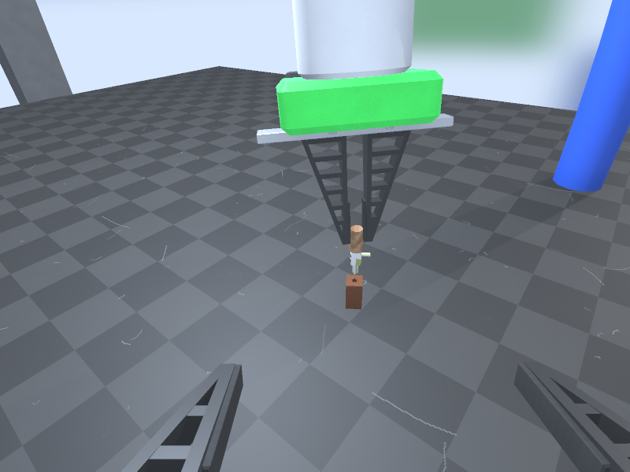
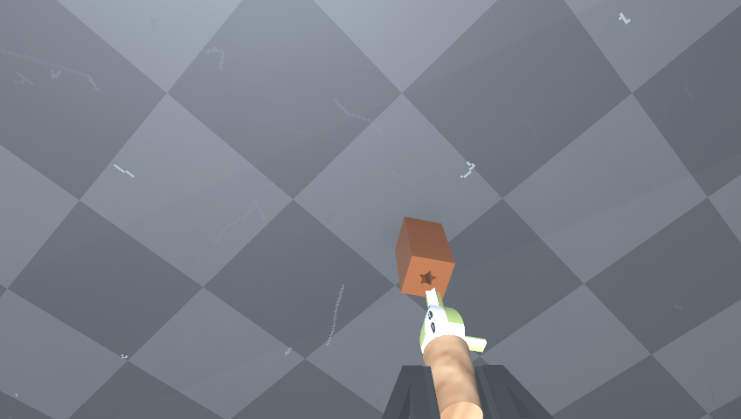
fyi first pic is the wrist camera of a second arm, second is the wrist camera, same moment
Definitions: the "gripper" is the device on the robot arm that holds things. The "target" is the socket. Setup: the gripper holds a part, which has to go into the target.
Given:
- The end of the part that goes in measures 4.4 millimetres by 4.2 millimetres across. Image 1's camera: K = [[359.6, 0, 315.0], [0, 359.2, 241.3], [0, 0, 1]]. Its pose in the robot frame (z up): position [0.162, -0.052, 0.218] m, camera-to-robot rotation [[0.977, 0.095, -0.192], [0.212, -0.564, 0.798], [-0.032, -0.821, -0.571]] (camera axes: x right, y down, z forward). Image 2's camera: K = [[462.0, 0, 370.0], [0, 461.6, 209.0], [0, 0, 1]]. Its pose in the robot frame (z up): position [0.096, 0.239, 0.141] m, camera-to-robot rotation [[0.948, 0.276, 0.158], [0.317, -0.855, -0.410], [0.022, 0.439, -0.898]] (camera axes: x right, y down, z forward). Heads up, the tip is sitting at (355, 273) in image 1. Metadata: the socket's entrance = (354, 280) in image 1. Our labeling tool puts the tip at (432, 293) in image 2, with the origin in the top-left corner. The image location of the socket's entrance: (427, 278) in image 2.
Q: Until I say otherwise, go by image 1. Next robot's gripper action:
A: It's lined up and straight, so push it straight in.
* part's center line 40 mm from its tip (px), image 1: (356, 231)
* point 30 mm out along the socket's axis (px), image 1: (355, 250)
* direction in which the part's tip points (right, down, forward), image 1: [0.03, 0.82, 0.57]
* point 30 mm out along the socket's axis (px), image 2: (444, 348)
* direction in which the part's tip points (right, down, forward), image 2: [-0.02, -0.44, 0.90]
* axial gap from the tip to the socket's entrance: 8 mm
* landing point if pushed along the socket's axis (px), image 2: (428, 278)
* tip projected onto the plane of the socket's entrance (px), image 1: (354, 280)
